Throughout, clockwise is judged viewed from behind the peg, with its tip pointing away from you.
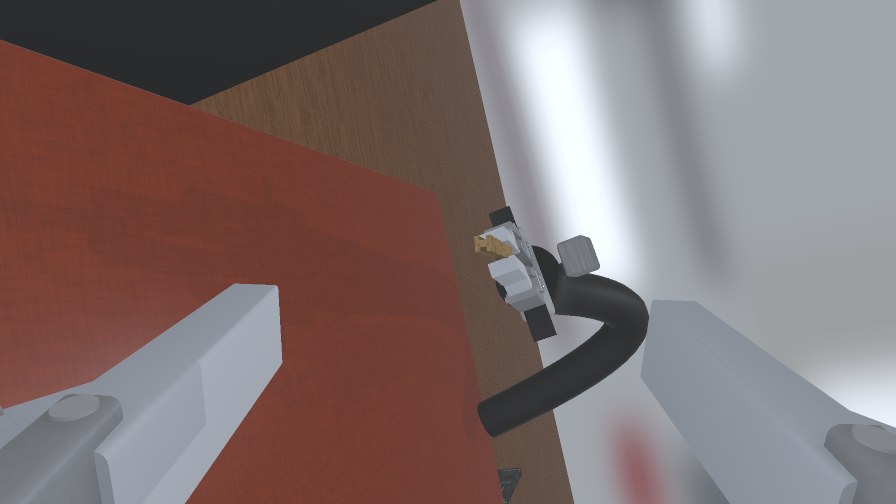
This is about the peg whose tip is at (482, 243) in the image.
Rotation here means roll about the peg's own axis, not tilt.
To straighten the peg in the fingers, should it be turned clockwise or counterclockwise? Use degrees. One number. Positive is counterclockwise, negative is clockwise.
-15.5
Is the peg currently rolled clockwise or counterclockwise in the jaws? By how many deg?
15.5 degrees counterclockwise
